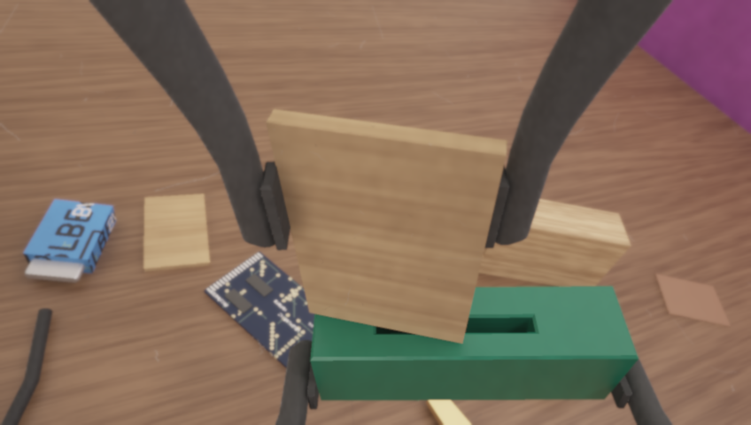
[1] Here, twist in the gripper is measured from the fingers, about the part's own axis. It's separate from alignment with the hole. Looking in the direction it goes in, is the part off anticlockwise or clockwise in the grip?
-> clockwise

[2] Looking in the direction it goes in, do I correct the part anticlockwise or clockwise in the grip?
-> anticlockwise

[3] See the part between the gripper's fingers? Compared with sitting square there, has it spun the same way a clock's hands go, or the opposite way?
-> It has spun the same way as a clock's hands, by 13°.

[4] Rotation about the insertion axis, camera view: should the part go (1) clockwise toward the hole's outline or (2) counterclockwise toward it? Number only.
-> 2

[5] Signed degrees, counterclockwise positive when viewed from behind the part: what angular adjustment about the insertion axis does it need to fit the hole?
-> +13

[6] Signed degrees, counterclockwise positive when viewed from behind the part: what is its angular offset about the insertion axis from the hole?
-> -13

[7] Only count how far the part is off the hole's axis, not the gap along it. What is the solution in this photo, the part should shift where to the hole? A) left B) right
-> B
